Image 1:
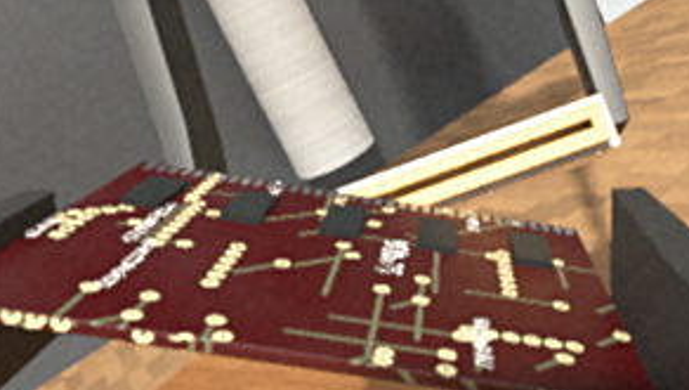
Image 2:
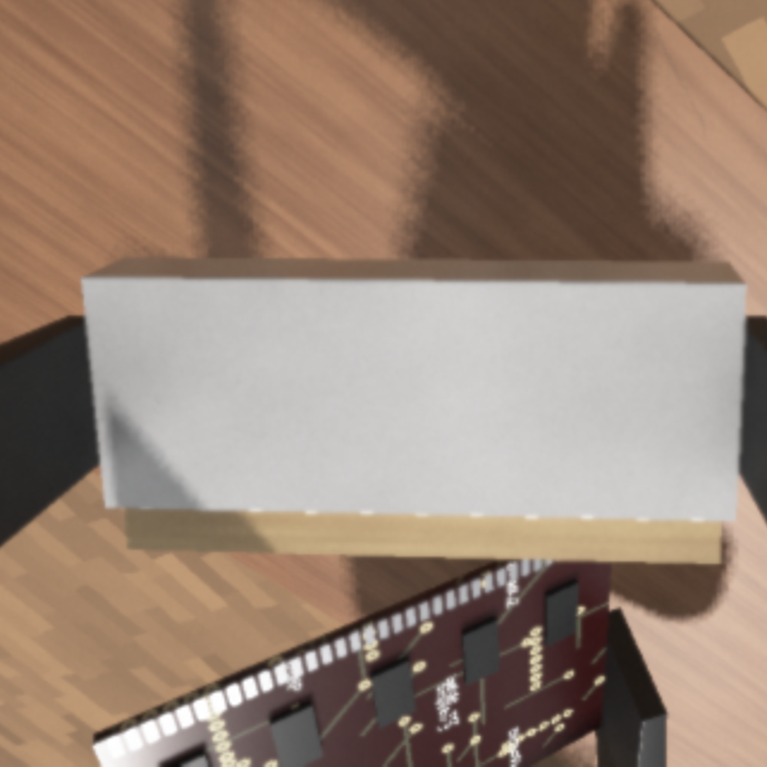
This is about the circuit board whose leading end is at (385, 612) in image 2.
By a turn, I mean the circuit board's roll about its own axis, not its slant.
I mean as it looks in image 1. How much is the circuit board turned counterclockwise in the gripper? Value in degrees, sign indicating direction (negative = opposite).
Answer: -9.3

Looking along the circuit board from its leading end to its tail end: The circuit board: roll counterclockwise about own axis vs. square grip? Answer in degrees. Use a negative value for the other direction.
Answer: 9.3
